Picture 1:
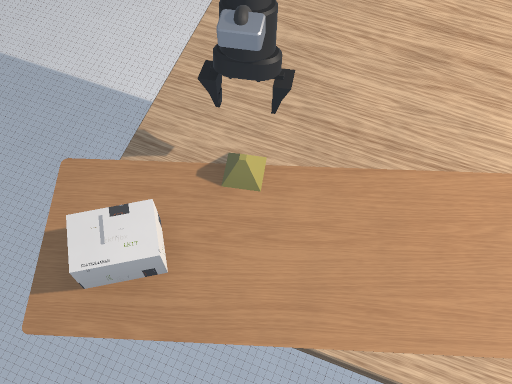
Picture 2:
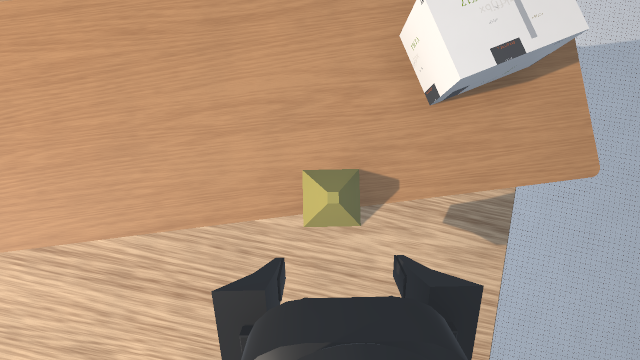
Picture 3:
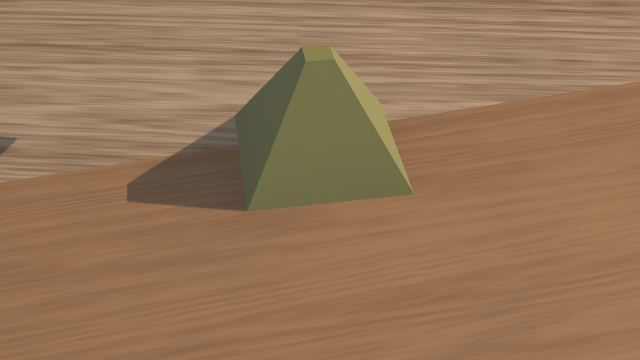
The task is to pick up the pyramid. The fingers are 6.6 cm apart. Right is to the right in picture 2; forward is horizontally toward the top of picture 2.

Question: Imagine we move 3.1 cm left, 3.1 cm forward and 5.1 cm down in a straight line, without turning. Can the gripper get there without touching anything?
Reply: Yes
